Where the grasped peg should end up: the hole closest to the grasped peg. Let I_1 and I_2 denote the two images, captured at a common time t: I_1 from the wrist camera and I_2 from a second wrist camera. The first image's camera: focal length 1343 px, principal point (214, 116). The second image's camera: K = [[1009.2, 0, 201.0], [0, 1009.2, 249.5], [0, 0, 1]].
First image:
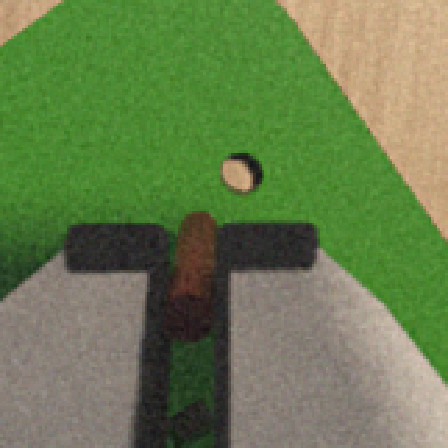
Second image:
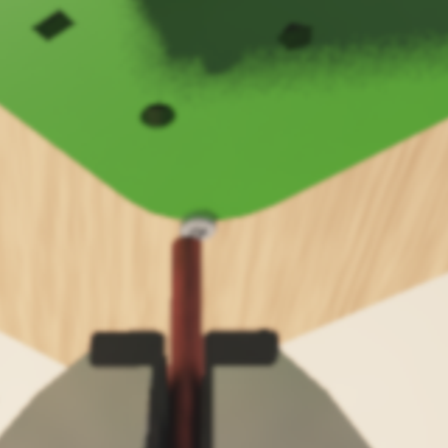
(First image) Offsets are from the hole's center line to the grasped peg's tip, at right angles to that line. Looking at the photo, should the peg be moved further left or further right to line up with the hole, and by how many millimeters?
Further right, 2.4 mm
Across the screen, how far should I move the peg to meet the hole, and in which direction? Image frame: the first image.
2.4 mm to the right
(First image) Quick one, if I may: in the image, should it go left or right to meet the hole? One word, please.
right
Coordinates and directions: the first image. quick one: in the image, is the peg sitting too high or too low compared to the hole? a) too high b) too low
b
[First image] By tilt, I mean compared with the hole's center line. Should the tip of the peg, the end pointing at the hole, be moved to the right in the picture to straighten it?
Yes
